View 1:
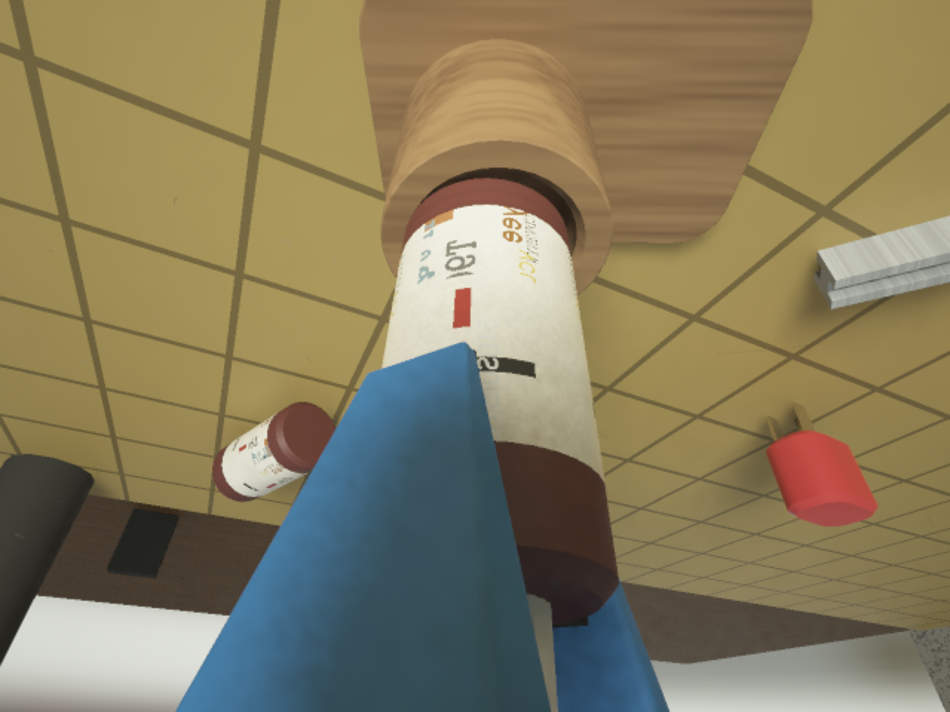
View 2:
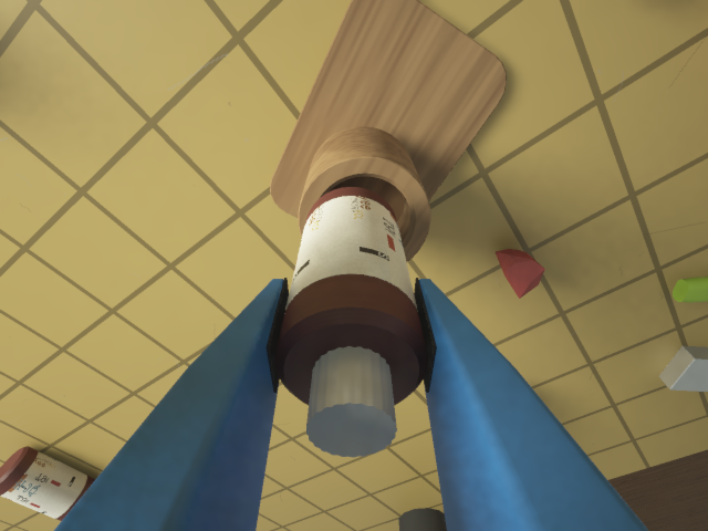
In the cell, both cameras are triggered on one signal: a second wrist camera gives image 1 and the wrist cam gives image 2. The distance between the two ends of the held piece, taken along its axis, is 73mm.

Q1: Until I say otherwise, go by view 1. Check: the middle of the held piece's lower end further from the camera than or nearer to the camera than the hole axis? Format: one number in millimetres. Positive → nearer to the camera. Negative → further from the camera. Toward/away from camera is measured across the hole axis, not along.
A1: 3.9
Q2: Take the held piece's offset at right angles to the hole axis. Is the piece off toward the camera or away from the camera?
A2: toward the camera
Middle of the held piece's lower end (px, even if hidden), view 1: (485, 244)
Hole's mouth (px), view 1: (495, 248)
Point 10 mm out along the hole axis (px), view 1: (496, 283)
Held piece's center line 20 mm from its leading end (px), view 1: (485, 325)
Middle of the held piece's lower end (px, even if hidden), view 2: (351, 227)
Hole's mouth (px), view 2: (364, 223)
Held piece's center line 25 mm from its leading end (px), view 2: (351, 269)
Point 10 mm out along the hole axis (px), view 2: (365, 237)
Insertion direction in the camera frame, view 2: [0.00, -0.54, 0.84]
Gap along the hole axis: 3.6 mm
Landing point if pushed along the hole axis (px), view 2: (351, 222)
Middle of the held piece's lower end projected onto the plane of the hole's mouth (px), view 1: (485, 232)
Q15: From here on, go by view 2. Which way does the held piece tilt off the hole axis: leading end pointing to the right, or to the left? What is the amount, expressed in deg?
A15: 0.0°
